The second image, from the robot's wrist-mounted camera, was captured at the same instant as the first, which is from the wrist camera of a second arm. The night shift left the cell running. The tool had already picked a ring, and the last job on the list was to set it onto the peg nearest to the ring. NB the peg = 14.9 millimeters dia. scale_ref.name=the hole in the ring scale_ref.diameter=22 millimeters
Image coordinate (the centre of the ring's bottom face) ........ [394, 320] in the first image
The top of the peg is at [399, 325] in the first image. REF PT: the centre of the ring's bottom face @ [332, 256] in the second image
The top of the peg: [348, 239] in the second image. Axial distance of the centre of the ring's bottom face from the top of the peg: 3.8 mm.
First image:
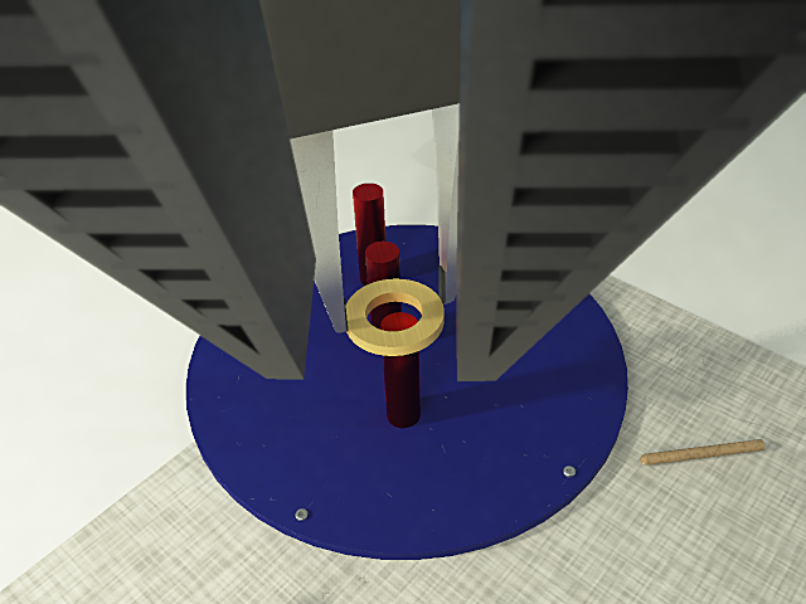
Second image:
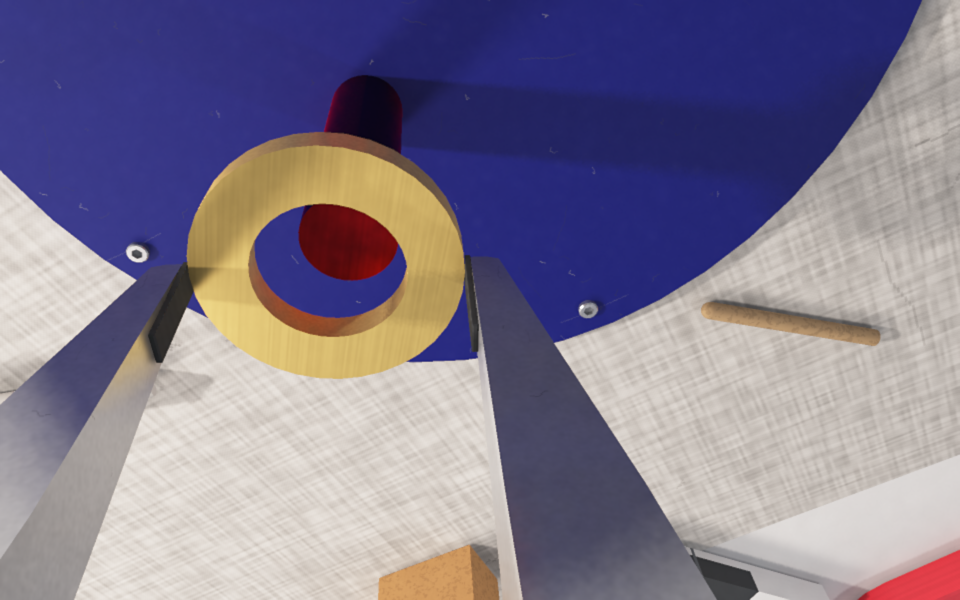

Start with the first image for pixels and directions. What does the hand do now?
It's lined up and straight, so slide it straight on.
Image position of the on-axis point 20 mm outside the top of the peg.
[397, 287]
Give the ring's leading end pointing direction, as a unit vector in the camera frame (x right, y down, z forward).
[0.03, 0.74, 0.67]
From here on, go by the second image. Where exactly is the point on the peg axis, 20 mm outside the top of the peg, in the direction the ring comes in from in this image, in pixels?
[337, 316]
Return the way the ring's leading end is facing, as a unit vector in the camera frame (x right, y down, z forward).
[-0.08, -0.56, 0.83]
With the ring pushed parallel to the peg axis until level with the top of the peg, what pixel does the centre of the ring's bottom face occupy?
[334, 243]
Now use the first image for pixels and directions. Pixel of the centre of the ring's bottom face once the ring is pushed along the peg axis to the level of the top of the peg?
[394, 327]
